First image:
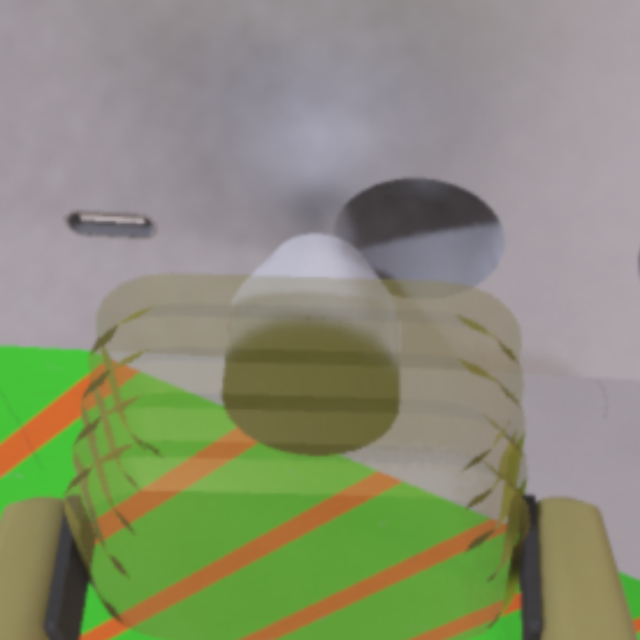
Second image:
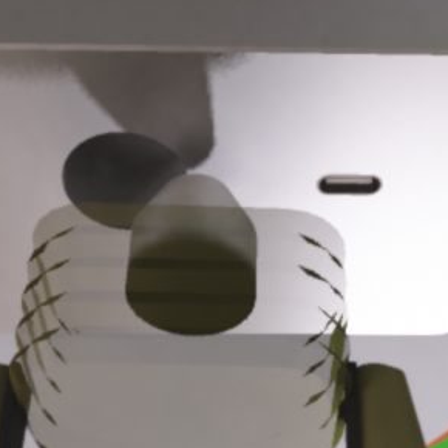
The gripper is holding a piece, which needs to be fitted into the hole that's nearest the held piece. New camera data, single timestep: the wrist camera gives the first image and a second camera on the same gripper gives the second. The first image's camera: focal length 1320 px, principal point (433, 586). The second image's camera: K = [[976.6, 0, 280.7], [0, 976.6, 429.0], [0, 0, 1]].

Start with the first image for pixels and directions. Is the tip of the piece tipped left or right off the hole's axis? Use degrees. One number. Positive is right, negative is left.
-2
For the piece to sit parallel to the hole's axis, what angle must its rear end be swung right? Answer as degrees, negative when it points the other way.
-2
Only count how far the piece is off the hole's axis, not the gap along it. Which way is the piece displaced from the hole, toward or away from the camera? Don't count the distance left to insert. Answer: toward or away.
away
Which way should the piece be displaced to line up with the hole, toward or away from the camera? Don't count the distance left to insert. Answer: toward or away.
toward
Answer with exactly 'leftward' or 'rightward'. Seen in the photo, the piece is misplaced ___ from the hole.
leftward
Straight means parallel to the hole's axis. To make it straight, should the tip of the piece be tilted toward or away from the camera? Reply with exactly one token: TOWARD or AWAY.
TOWARD
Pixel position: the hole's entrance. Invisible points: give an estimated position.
(418, 242)
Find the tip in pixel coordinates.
(319, 270)
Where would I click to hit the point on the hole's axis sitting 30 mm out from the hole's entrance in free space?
(405, 484)
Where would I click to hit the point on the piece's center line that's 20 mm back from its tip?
(309, 422)
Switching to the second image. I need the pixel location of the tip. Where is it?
(196, 200)
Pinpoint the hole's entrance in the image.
(126, 183)
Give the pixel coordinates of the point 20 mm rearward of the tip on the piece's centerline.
(189, 312)
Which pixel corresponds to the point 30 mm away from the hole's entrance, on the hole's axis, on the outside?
(113, 344)
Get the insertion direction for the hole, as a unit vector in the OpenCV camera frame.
[-0.04, -0.82, 0.57]
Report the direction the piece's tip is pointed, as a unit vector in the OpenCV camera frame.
[0.00, -0.85, 0.52]
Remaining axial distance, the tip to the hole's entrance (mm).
4 mm
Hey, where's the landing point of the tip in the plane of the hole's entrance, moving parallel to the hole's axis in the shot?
(197, 180)
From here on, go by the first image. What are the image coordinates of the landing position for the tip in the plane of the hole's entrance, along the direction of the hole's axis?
(322, 240)
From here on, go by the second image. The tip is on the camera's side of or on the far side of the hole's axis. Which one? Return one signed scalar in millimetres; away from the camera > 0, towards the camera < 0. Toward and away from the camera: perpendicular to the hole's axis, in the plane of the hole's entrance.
-2
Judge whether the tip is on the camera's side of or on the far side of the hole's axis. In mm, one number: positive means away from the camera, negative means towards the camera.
-2
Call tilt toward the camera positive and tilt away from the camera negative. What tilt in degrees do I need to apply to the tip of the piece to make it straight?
-4°
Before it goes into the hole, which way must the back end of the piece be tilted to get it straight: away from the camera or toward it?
The back end must be tilted 4° toward the camera.
